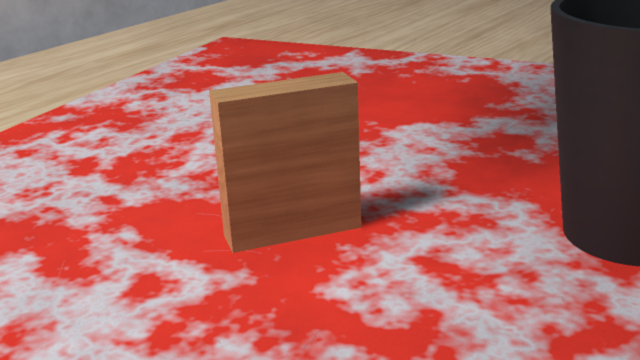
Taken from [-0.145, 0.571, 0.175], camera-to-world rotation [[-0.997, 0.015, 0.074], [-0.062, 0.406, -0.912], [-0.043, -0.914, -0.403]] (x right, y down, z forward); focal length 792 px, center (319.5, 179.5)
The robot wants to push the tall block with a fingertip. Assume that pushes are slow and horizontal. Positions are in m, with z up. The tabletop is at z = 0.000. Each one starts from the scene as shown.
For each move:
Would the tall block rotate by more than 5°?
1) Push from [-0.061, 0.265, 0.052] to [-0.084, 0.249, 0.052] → No
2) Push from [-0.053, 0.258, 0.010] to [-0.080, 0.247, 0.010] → No
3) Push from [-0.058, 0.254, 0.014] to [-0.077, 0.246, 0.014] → No
